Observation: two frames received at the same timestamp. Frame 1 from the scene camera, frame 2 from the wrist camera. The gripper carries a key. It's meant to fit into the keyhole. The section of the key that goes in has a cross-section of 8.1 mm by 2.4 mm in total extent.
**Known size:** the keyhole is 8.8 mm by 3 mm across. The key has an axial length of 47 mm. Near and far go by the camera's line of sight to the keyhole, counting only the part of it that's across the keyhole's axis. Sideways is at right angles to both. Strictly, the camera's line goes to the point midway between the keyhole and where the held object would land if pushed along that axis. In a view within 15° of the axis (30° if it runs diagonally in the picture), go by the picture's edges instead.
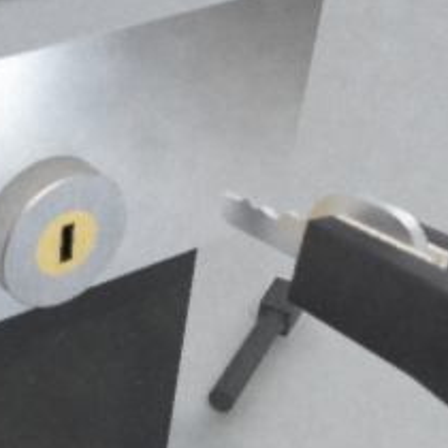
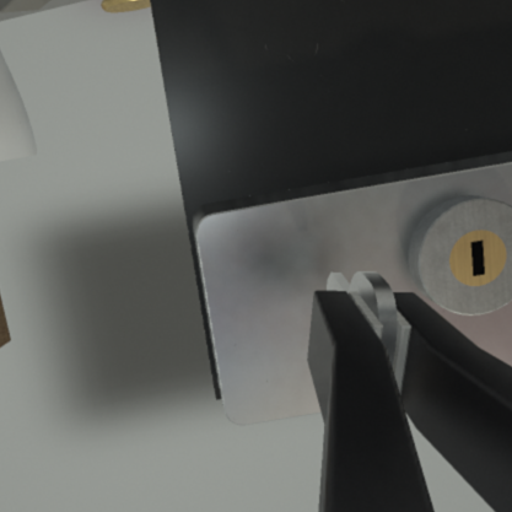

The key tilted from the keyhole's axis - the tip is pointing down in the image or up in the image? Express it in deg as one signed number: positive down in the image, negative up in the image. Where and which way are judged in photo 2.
-5
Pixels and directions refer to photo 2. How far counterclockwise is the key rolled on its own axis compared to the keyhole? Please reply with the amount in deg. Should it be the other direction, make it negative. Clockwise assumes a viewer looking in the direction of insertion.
-11
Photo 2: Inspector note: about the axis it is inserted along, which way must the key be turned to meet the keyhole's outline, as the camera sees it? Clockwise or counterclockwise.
counterclockwise
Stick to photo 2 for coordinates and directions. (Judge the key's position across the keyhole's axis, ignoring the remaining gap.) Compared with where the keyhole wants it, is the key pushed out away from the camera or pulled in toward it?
Pulled in
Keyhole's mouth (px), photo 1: [66, 243]
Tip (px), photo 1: [222, 197]
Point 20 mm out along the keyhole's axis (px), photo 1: [130, 296]
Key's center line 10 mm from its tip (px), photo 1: [258, 215]
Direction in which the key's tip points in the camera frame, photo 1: [-0.52, -0.42, 0.75]
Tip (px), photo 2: [331, 284]
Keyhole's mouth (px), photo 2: [477, 258]
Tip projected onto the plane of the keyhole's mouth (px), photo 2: [329, 282]
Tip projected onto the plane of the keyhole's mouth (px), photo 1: [214, 192]
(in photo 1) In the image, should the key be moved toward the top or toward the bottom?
Bottom
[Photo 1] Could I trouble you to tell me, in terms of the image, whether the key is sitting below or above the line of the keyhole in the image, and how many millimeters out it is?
Above, 25.4 mm
